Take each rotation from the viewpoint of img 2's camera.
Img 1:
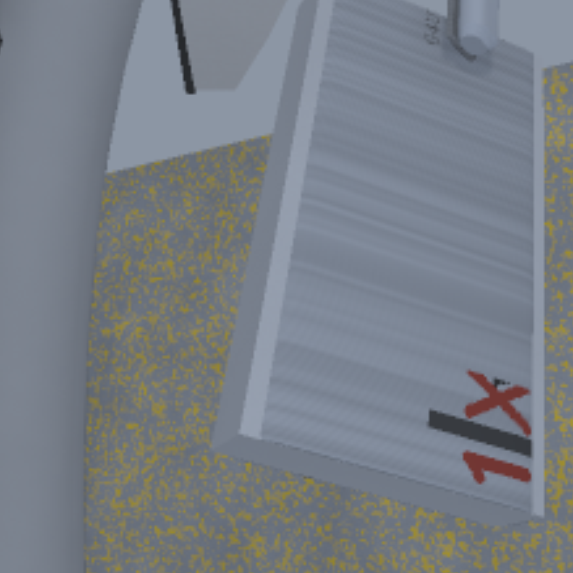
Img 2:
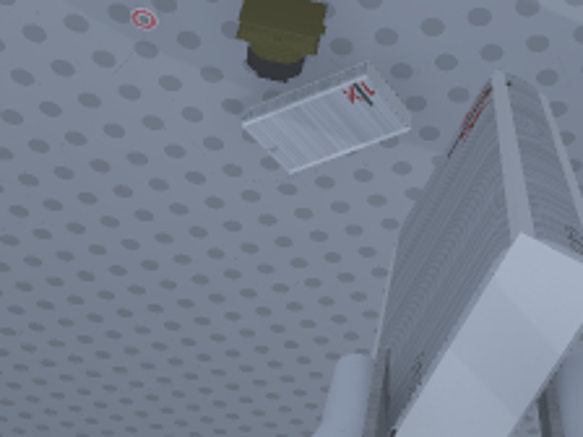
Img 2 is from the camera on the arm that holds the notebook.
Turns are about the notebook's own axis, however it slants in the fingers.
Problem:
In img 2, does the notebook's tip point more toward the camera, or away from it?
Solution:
away
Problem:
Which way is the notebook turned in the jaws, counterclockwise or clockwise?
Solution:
clockwise
